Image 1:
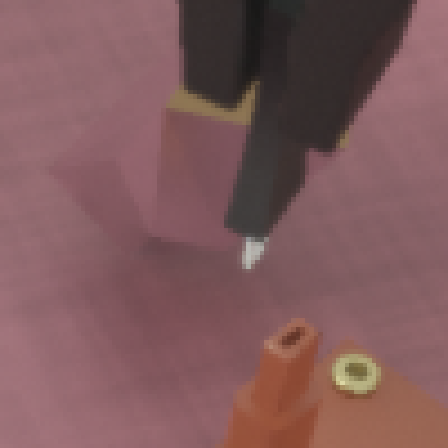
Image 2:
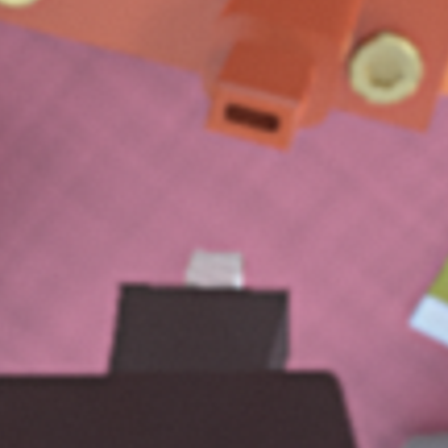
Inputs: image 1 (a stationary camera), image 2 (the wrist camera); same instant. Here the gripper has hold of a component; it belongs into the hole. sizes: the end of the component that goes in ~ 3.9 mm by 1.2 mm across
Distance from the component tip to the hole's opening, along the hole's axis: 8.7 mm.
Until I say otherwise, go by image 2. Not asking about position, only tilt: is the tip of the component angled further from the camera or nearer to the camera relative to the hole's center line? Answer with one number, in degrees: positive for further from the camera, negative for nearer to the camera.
1
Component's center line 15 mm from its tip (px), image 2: (196, 356)
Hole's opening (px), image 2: (252, 118)
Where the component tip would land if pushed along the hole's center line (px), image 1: (242, 304)
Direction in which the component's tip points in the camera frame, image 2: [0.15, -0.46, 0.88]
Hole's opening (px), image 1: (293, 337)
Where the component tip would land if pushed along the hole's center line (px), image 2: (235, 212)
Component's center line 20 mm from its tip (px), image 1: (274, 150)
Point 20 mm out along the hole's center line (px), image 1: (321, 226)
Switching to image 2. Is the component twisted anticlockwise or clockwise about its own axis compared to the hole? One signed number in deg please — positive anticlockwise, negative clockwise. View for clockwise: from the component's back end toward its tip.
13
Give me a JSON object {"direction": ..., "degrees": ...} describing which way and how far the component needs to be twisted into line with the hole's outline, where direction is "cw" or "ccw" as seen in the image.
{"direction": "cw", "degrees": 13}
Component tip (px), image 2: (218, 259)
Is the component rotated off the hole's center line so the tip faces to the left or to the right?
Left
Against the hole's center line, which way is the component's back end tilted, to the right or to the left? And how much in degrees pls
Right, 3°
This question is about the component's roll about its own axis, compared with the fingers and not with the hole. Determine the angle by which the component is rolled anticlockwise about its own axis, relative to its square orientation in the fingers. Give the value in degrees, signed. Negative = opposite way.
0
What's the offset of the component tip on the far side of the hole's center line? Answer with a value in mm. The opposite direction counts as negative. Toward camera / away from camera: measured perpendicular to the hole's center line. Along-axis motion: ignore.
7.7
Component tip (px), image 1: (253, 257)
